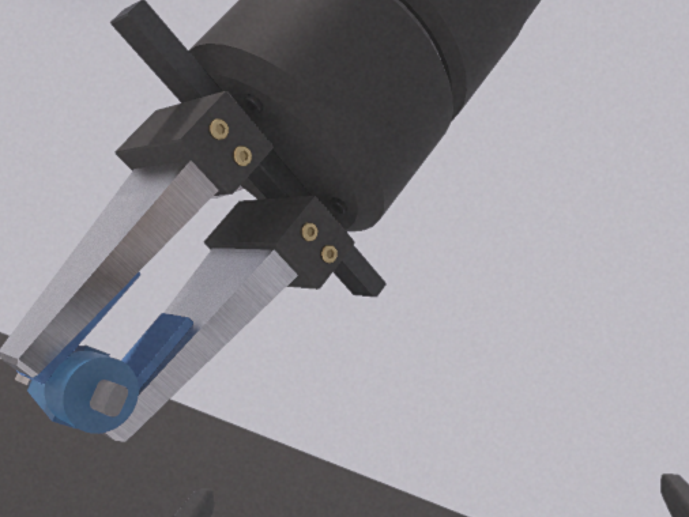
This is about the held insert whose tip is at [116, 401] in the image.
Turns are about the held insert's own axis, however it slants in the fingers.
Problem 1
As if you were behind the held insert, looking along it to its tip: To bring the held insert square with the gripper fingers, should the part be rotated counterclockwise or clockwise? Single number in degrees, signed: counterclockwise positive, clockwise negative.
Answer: 17.9
